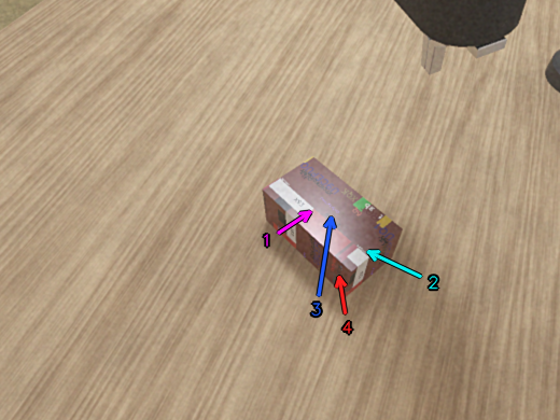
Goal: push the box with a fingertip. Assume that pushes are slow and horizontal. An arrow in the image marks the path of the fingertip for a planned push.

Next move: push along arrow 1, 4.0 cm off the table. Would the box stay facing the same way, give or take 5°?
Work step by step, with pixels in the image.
The push goes from (278, 232) to (309, 212).
In the image, it goes mostly right.
The center of mass is at (328, 224). Projected to the push's height, it's at (330, 212).
The push's line passes above the center of mass.
Pushing right, above the center of mass, turns it clockwise.
Answer: No
